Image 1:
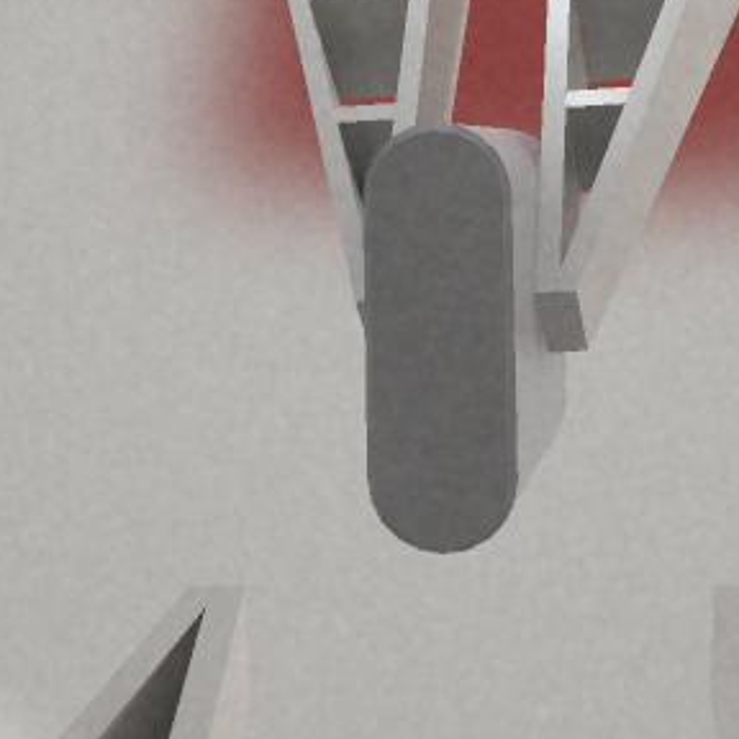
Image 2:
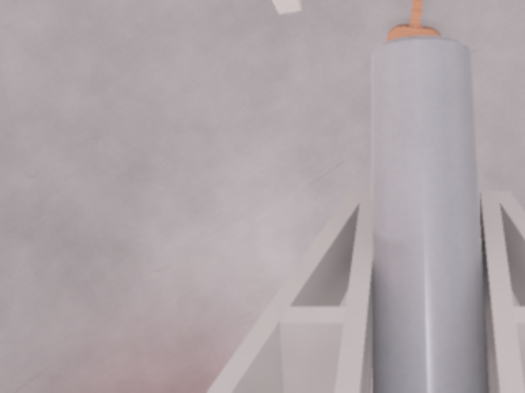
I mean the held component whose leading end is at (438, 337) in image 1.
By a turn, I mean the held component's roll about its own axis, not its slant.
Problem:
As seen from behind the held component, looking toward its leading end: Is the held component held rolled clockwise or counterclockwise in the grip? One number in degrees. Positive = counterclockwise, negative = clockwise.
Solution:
2
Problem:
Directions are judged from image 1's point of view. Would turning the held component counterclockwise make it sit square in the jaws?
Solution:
yes
